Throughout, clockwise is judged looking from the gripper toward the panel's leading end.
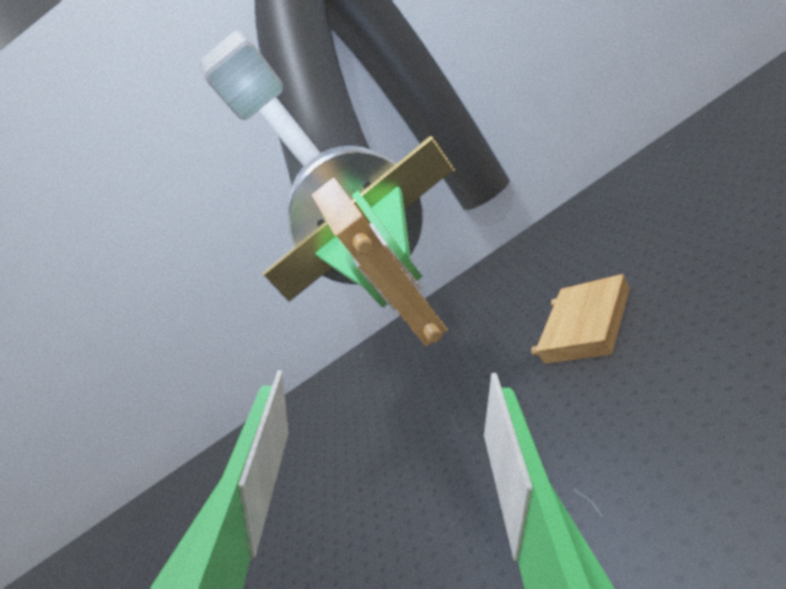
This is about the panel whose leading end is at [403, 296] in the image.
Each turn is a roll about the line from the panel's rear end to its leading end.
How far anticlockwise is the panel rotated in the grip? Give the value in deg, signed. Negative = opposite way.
2
